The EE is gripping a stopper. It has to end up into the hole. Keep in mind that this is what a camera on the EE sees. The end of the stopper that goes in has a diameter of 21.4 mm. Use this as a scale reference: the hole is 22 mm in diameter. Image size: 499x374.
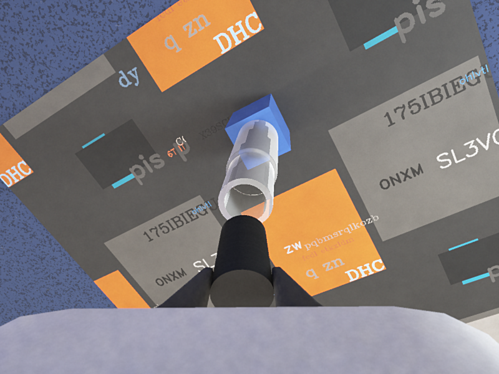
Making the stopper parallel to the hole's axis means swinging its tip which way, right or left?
right
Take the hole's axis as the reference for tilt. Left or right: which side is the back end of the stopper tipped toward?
Right
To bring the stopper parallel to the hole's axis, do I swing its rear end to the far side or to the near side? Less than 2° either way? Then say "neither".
neither
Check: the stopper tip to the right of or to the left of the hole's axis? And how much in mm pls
right, 1.8 mm
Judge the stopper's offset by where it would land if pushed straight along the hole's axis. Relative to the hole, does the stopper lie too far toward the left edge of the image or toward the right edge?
It lies too far toward the right edge.
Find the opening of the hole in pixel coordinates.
(245, 203)
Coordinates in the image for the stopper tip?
(243, 234)
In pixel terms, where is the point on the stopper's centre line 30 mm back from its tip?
(242, 281)
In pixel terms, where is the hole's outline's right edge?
(266, 207)
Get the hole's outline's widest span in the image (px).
43 px
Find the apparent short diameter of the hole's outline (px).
37 px
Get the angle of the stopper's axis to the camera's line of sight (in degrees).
34.9°
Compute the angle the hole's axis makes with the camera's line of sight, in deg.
28.4°
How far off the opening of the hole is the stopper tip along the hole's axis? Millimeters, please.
27.9 mm
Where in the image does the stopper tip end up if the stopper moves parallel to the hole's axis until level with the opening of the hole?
(248, 204)
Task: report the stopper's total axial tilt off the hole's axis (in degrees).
5.2°
